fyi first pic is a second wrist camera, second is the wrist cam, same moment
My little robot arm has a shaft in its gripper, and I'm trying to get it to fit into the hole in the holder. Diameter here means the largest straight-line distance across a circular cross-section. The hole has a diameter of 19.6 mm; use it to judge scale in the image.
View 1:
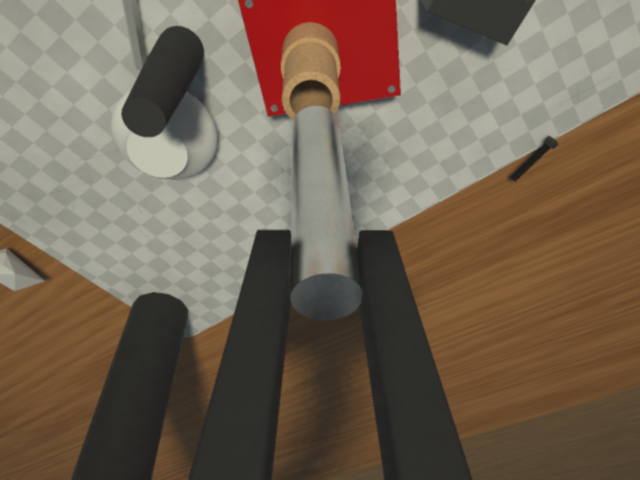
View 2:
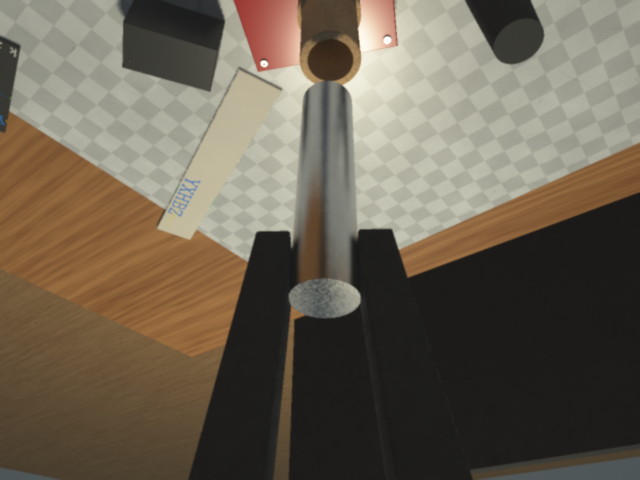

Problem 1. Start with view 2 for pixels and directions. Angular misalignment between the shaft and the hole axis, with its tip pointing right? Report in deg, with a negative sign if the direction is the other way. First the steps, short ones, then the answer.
Tip at x=327, y=103
50 mm back along its center line: x=326, y=193
If it were straight, that would be at x=329, y=195
The difference has a component of 2.9 px left
At about 3.09 px/mm, that's 2.9 / 3.09 = 0.9 mm
Its tail end leans asin(0.9 / 50) = 1° that way, so its tip points right
=> +1

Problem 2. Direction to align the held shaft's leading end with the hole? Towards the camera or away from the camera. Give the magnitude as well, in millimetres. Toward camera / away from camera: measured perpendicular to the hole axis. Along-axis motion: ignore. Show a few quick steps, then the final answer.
View 2: tip at x=327, y=103, hole at x=330, y=61
View 1: tip at x=315, y=127, hole at x=311, y=100
Let g be the gap along the axis, d the offset away from view 2's camera, and s the offset to the right in view 2
s ≈ -1.7 mm
In view 2 it looks 15.3 mm out along the axis: 0.51 g + 0.86 d + 0.01 s = 15.3
In view 1 it looks 10.6 mm out along the axis: 0.42 g - 0.91 d - 0.01 s = 10.6
Solving: g = 27.9 mm, d = 1.3 mm
=> towards, 1.3 mm

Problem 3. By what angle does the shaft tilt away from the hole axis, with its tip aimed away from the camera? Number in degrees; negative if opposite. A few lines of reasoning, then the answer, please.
If it were straight, the shaft would be seen about 35° from end-on
It's seen about 34° from end-on
Its tail end leans 35 - 34 = 1° towards the camera, so its tip points away from the camera
=> +1
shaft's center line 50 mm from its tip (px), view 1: x=320, y=204
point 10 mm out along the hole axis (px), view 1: x=311, y=110
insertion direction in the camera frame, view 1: [-0.02, -0.66, 0.75]
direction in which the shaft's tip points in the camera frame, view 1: [-0.04, -0.68, 0.73]
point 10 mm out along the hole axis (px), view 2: x=330, y=74
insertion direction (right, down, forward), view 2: [0.00, -0.78, 0.62]
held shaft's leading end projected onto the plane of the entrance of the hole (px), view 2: x=326, y=63
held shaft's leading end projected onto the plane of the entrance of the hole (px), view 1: x=314, y=97
